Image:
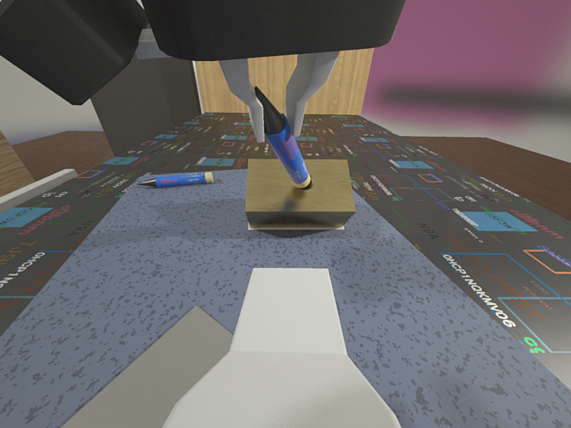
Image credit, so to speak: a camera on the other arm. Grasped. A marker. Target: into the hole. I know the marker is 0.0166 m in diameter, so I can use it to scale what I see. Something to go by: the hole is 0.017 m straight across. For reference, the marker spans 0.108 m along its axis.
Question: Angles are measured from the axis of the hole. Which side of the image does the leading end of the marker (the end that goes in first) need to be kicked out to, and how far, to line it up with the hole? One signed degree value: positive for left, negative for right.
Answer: 17°
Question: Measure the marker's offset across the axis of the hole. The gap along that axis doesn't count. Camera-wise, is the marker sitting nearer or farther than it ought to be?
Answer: nearer
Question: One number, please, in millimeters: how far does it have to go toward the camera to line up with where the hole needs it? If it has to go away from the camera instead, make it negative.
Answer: -6.4 mm
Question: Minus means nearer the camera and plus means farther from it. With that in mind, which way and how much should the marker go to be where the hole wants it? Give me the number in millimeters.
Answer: +6.4 mm
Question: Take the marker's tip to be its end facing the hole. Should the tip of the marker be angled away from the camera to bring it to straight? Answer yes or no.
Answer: no
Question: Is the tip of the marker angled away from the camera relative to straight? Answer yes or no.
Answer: yes
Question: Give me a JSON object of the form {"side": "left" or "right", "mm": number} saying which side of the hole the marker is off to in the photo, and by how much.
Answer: {"side": "left", "mm": 2.4}
